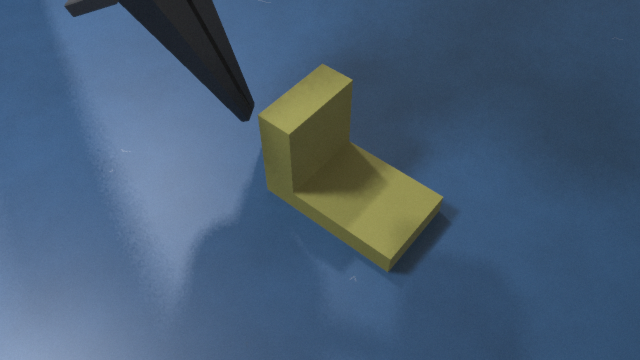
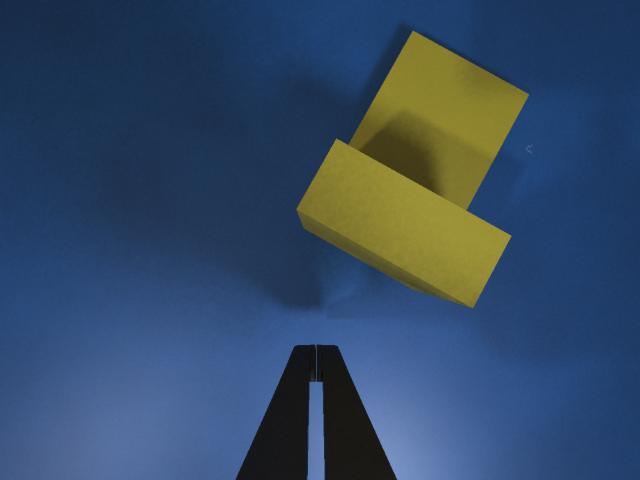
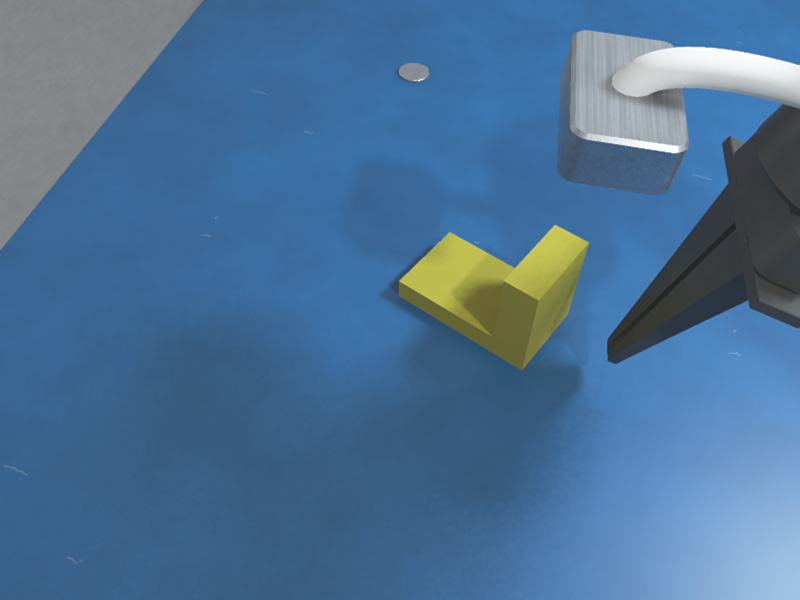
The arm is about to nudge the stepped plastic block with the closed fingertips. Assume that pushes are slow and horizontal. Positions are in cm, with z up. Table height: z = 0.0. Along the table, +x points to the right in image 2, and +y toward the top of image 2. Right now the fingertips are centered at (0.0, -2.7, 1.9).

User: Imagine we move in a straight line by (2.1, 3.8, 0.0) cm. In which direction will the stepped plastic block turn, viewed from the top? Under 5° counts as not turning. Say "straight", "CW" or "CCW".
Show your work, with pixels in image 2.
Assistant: The push goes from (316, 349) to (376, 238).
In image 2, it goes mostly up.
The center of mass is at (402, 190).
The push's line passes through the center of mass.
Pushing up, through the center of mass, slides it with almost no turn.
Answer: straight
